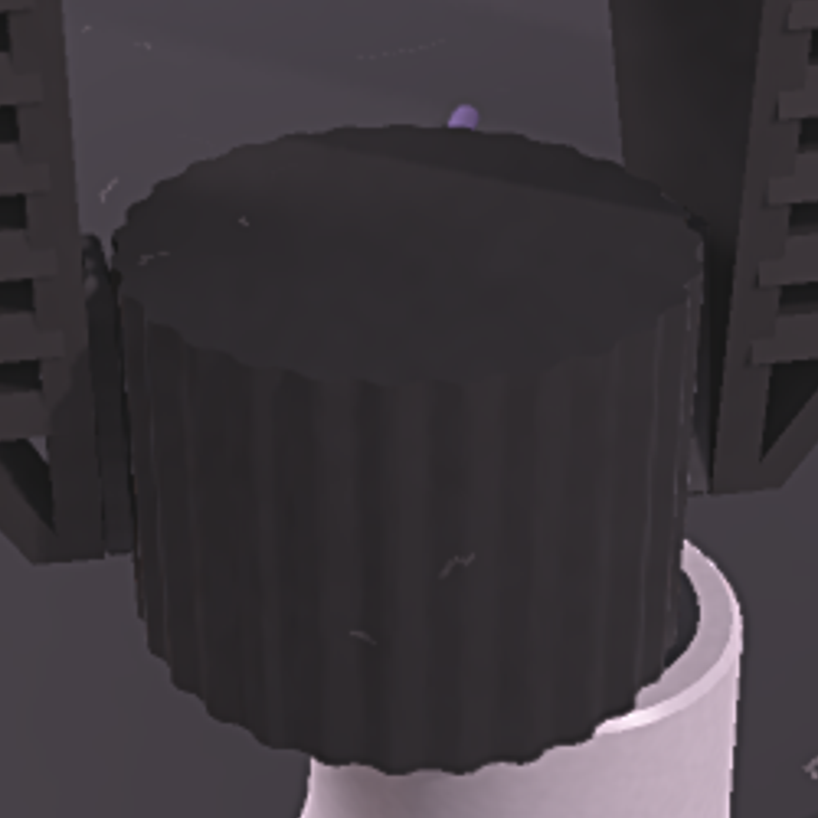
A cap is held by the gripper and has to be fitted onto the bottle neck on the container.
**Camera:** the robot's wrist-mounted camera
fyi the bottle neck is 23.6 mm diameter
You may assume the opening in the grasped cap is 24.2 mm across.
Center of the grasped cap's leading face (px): [399, 587]
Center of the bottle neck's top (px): [516, 591]
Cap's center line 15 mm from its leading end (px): [398, 354]
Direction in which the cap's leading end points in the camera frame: [0.08, 0.91, 0.41]
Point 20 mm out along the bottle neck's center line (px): [521, 267]
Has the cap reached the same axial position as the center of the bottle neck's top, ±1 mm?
Yes
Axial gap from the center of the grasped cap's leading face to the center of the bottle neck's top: 1 mm
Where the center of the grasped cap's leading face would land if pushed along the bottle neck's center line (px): [399, 600]
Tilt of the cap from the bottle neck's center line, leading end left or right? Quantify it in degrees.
0 degrees
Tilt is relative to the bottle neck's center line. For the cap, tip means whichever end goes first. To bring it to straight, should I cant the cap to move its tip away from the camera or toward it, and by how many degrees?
Tip toward the camera, 3°
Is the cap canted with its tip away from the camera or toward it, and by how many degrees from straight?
Tip away from the camera, 3°
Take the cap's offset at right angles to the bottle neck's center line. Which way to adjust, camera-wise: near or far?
Far.
